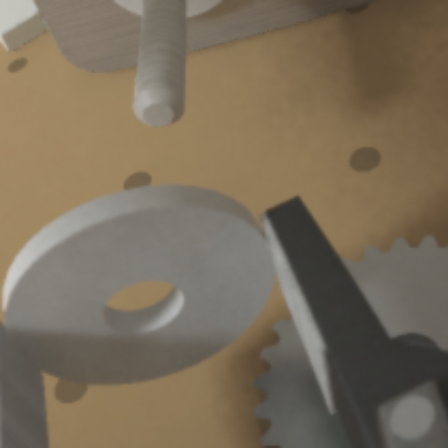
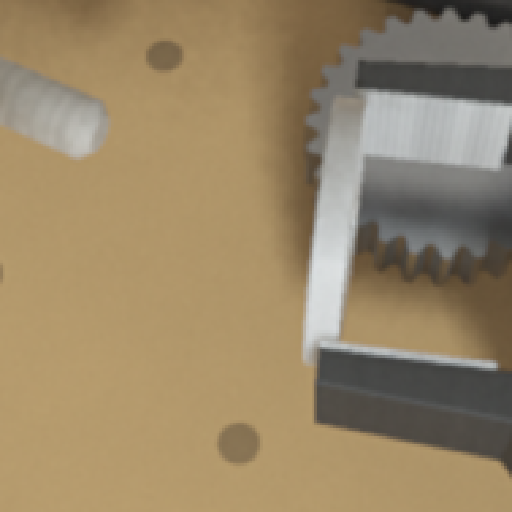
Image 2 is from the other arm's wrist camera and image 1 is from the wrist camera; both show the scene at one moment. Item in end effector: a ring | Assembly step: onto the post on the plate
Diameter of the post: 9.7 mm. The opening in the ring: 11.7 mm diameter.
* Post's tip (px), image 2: [100, 134]
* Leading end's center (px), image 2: [321, 230]
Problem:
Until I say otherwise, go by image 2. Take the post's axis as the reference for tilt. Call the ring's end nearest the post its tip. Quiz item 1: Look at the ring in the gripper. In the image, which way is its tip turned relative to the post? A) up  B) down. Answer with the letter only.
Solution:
B
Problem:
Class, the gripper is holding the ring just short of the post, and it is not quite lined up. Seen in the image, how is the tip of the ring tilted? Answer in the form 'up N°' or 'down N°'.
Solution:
down 17°
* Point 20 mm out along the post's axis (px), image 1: [150, 199]
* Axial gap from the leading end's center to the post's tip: 37.0 mm
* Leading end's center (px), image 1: [137, 285]
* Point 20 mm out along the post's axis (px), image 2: [217, 185]
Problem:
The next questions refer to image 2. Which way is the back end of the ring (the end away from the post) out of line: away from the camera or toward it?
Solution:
Away from the camera
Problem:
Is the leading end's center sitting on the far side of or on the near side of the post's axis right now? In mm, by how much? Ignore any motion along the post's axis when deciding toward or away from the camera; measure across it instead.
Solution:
Near side, 0.6 mm
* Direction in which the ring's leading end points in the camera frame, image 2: [-0.99, -0.12, 0.09]
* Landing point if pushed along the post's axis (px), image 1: [156, 113]
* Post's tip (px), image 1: [158, 115]
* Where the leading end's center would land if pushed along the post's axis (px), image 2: [99, 133]
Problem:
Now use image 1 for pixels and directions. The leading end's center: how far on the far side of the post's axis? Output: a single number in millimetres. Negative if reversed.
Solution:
-0.5
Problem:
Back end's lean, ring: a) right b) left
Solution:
a
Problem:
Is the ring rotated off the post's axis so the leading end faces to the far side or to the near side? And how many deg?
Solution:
Far side, 8°
